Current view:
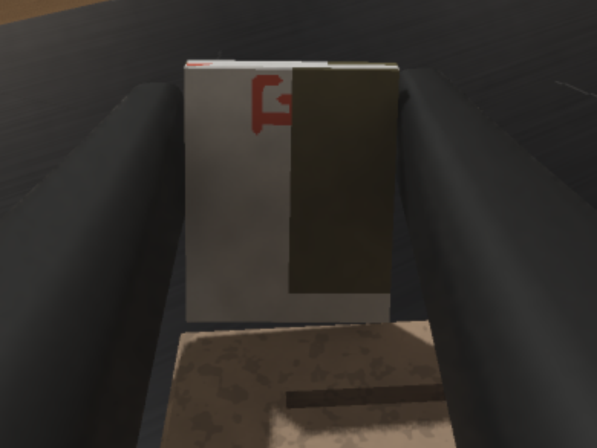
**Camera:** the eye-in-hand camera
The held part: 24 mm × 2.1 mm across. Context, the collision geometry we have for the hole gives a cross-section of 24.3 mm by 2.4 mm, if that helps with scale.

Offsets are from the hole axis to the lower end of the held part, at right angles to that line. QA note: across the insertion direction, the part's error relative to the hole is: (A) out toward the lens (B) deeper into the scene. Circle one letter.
B
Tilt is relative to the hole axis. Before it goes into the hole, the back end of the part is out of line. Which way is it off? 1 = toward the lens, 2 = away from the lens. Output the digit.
2
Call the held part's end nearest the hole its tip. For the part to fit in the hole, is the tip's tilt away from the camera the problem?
No
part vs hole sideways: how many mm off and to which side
12 mm, left
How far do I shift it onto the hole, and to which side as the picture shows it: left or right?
12 mm to the right
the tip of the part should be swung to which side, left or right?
right
